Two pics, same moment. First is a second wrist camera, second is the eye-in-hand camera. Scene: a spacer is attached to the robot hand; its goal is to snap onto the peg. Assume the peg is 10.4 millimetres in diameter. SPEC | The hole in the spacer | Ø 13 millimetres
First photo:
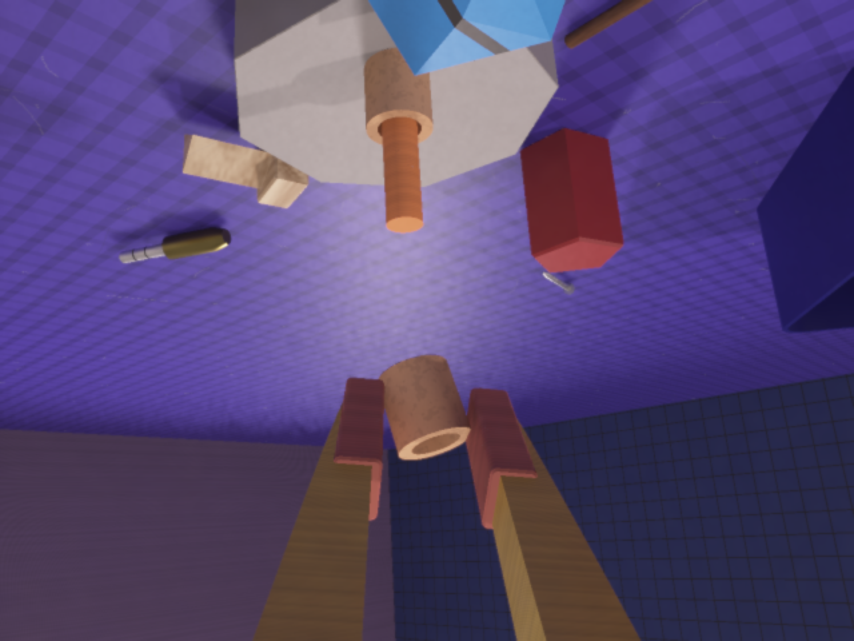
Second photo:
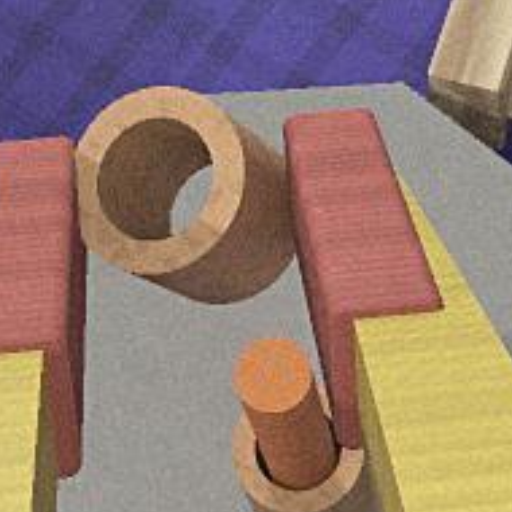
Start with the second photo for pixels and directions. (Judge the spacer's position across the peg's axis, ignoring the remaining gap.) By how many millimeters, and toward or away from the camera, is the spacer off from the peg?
3.3 mm away from the camera.

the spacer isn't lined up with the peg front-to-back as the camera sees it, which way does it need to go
forward, toward the camera

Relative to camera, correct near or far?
Near

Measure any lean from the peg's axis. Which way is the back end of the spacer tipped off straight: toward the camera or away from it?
The back end is tipped toward the camera.

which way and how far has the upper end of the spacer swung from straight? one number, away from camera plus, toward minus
-9°

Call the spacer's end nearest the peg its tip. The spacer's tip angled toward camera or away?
away

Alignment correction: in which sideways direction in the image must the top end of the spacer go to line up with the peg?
Right
